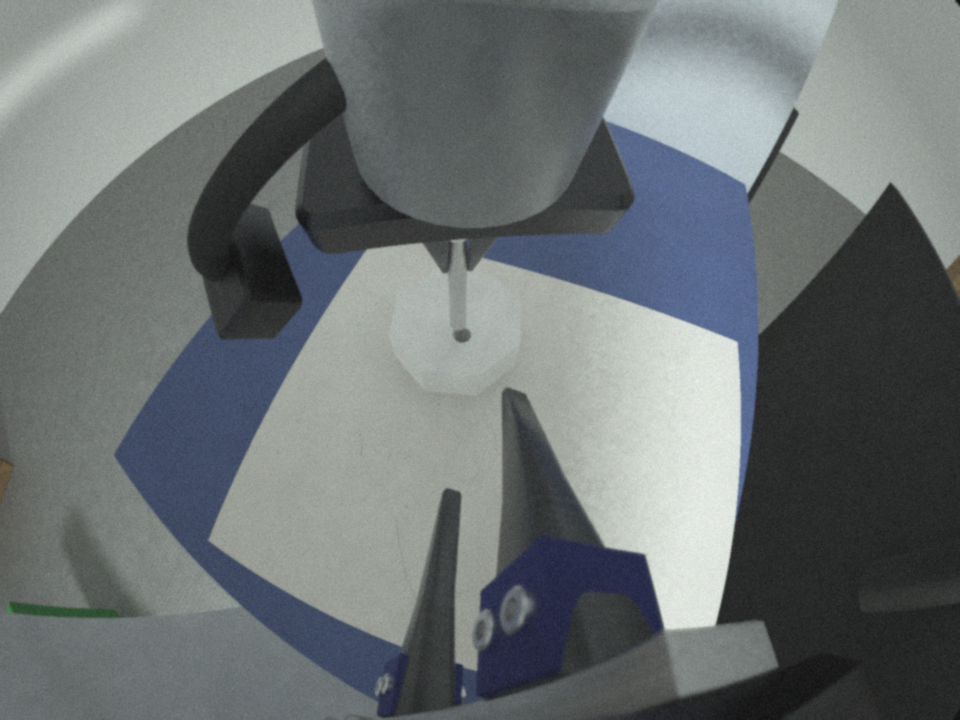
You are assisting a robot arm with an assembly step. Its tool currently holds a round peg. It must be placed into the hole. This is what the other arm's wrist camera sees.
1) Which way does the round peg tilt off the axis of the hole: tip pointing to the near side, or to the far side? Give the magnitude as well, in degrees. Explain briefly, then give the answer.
If it were straight, the round peg would be seen about 34° from end-on
It's seen about 34° from end-on
Its upper end leans 34 - 34 = 0°
Final answer: 0 deg
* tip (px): (458, 323)
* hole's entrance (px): (462, 334)
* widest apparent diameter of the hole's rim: 18 px
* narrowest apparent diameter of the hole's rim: 15 px
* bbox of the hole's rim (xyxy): [453, 326, 471, 341]
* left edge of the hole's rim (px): (453, 334)
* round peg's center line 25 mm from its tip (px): (457, 301)
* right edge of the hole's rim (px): (471, 334)
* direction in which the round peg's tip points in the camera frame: [-0.03, 0.49, 0.87]
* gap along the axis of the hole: 9.9 mm
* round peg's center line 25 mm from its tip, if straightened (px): (457, 301)
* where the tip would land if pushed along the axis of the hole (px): (458, 331)
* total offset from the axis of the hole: 3.6 mm
